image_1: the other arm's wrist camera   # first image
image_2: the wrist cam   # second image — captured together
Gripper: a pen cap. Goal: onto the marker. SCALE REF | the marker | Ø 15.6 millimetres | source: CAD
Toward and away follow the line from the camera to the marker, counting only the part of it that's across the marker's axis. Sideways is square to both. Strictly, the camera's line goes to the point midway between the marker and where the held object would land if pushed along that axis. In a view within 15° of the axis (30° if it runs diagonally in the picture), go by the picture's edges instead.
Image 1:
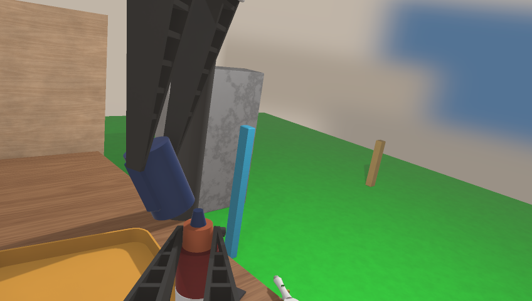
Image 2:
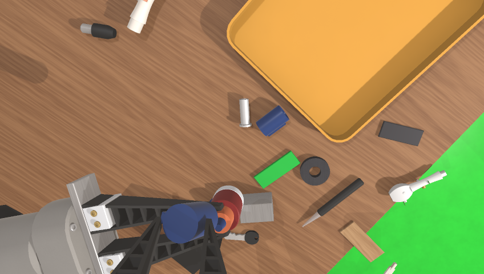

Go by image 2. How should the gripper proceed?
Tilt the pen cap's rear end 16° right and 13° farther from the camera, pivoting on its leading end. Shift the pen cap 11 mm right and 4 mm farther from the camera. Then push it straight on.
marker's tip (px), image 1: (198, 210)
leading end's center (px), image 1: (174, 207)
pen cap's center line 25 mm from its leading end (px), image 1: (152, 159)
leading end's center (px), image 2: (202, 218)
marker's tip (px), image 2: (218, 228)
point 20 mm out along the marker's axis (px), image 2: (212, 243)
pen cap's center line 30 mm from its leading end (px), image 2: (181, 223)
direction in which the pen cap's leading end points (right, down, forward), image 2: [0.26, 0.14, 0.96]
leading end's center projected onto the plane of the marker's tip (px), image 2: (203, 215)
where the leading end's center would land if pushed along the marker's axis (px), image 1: (174, 215)
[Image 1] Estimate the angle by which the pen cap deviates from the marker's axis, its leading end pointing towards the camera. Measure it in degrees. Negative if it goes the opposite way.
-3
